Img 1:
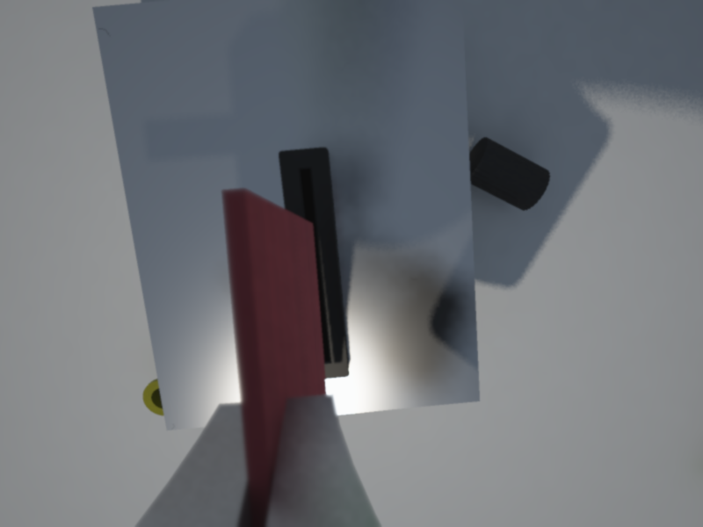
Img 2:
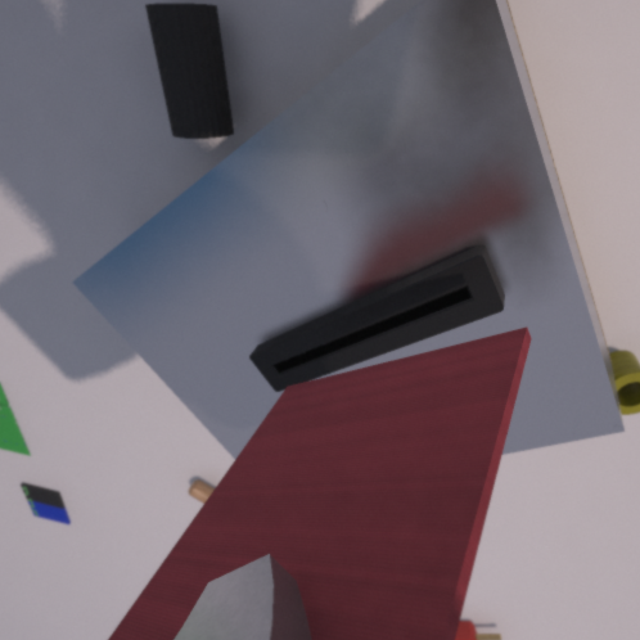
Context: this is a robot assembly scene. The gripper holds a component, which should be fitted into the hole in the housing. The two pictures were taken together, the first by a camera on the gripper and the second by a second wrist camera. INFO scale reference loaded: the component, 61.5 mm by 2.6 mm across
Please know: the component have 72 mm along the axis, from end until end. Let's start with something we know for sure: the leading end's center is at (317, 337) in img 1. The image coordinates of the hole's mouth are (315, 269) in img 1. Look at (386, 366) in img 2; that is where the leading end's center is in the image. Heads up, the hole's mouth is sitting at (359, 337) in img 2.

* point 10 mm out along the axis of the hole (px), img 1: (313, 275)
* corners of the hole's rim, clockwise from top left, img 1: (299, 169), (309, 168), (330, 362), (320, 362)
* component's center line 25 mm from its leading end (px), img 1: (306, 359)
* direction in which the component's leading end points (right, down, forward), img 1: [0.01, -0.03, 1.00]
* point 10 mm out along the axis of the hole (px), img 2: (348, 357)
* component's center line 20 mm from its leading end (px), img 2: (352, 430)
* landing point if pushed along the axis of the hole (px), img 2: (406, 316)
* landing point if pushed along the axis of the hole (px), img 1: (321, 314)
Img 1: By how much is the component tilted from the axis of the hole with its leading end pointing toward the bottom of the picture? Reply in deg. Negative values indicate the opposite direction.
8
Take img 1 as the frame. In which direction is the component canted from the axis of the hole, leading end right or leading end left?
right
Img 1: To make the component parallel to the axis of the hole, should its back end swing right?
yes
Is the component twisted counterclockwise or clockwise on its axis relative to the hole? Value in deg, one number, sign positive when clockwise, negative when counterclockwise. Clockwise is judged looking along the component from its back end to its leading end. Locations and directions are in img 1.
1
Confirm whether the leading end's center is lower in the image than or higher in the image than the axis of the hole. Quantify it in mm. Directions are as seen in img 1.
14.5 mm lower
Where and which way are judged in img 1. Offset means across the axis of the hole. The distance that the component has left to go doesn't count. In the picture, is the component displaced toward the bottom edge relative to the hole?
Yes
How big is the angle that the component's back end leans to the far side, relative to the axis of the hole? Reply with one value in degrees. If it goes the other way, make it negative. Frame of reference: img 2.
7
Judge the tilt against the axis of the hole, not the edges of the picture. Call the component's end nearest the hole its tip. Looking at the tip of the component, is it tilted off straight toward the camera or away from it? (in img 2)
Toward
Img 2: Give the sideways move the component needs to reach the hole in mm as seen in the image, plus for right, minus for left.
-9.1 mm
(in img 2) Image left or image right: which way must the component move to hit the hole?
Image left
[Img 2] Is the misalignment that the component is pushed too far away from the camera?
No
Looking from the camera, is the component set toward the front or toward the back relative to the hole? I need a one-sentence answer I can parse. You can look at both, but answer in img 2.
It is set toward the front.
